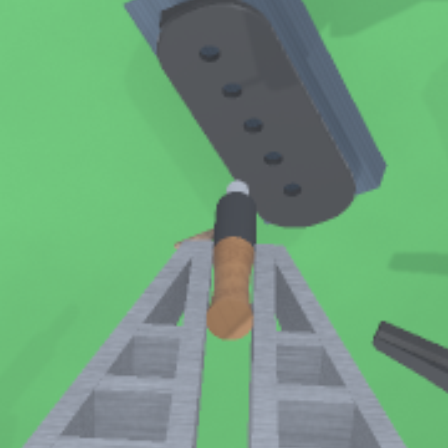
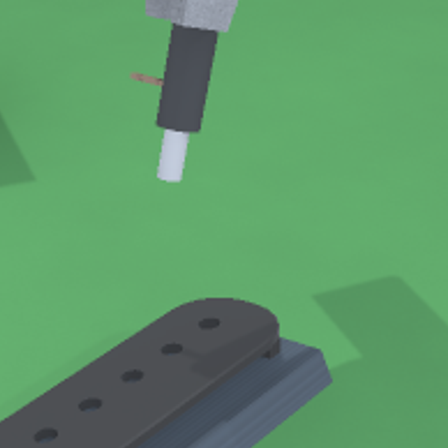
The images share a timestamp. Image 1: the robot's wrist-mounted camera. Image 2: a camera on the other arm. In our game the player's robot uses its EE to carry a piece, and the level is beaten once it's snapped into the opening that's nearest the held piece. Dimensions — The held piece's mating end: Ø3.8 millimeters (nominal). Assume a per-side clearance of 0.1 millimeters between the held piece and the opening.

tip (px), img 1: [237, 190]
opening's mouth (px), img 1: [232, 91]
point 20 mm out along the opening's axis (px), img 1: [233, 160]
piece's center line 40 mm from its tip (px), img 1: [230, 313]
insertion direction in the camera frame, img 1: [-0.04, -0.65, 0.76]
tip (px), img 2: [168, 178]
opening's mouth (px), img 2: [171, 348]
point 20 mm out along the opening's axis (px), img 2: [159, 244]
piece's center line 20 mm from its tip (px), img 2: [193, 39]
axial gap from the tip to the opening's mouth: 30.4 mm
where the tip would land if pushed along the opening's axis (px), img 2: [186, 345]
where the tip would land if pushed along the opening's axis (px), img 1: [234, 80]
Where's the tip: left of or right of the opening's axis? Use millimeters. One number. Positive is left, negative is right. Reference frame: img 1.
-0.6
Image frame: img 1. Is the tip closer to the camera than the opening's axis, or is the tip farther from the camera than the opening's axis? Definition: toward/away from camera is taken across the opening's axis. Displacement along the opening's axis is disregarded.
closer
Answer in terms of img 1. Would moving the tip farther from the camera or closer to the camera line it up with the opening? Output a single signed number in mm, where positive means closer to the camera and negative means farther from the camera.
-2.7
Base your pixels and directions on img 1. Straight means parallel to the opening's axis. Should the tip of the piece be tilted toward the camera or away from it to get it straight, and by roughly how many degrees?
Toward the camera, 19°
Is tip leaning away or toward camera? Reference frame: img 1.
away
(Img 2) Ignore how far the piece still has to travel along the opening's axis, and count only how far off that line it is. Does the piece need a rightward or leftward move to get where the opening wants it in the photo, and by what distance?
Leftward, 2.7 mm
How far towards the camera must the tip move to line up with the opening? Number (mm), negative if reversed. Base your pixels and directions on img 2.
0.5
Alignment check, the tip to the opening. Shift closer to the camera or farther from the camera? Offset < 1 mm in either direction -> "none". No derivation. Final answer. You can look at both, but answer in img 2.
none
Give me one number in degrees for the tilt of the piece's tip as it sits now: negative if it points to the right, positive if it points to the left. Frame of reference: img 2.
+17°
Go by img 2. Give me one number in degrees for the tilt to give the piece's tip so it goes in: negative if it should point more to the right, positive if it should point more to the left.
-17°
